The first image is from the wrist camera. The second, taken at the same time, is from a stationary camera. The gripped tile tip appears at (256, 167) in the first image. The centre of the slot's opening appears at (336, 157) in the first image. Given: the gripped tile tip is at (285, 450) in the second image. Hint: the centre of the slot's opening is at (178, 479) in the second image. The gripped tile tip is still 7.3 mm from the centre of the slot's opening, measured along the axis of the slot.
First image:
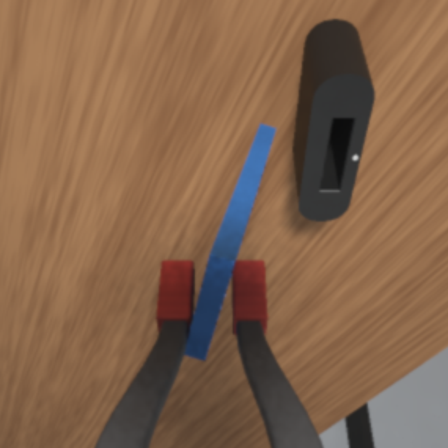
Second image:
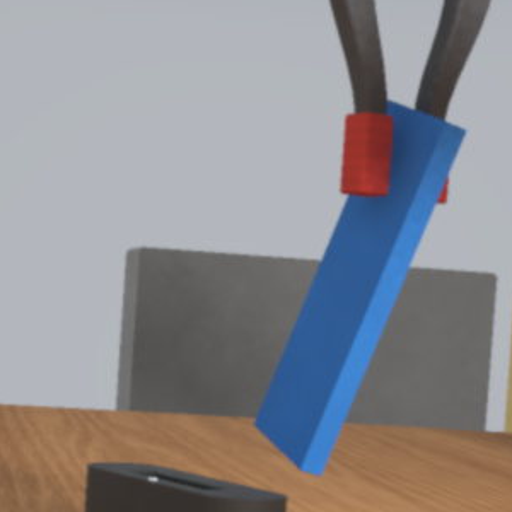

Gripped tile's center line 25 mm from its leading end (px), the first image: (246, 196)
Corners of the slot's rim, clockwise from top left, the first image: (333, 118), (354, 118), (339, 191), (320, 191)
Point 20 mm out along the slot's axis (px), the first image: (343, 193)
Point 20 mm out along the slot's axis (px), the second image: (183, 395)
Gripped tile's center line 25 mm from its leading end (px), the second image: (324, 357)
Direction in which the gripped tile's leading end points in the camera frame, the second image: [-0.37, 0.91, 0.18]
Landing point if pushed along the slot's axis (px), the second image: (283, 479)
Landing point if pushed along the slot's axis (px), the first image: (255, 154)

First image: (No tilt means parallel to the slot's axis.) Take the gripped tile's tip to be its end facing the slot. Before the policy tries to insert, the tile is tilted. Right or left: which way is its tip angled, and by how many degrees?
Right, 6.7 degrees

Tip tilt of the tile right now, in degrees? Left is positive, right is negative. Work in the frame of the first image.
-6.7°

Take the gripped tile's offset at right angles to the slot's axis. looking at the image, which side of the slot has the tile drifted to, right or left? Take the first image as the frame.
left

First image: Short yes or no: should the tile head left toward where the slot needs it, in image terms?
No

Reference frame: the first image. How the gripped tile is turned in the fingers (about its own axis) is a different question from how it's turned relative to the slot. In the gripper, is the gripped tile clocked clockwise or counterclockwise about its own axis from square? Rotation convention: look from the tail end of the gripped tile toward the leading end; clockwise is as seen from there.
Clockwise

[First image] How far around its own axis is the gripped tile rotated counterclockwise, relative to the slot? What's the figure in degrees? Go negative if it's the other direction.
-12.3

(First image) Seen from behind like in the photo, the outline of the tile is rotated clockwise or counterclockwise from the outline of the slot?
clockwise

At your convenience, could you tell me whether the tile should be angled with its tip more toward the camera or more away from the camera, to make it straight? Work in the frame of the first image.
Toward

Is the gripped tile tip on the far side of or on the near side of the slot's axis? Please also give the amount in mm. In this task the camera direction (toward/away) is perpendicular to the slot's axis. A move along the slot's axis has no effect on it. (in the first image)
7 mm to the near side

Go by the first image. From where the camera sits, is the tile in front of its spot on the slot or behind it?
in front

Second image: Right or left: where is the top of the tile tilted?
right

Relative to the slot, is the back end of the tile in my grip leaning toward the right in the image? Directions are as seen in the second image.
Yes
